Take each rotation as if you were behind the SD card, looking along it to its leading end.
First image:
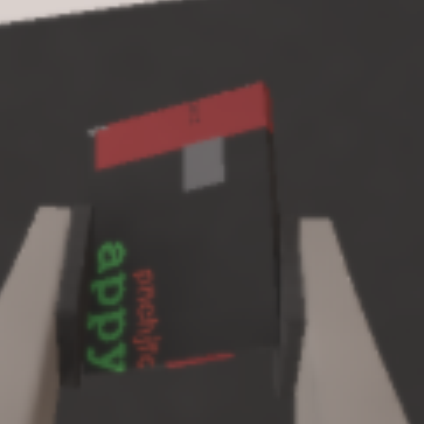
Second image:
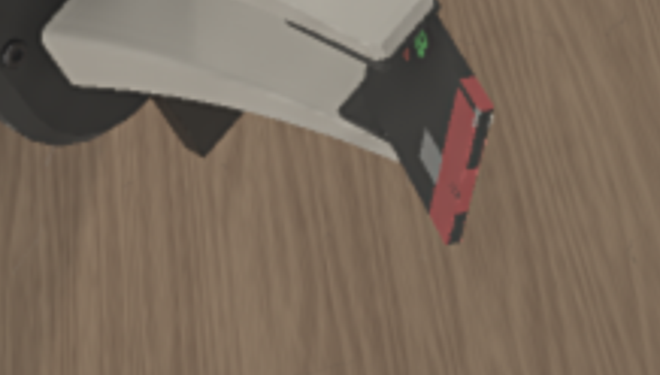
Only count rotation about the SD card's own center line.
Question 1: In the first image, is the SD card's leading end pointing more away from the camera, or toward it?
away

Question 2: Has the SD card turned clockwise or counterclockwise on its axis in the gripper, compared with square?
counterclockwise
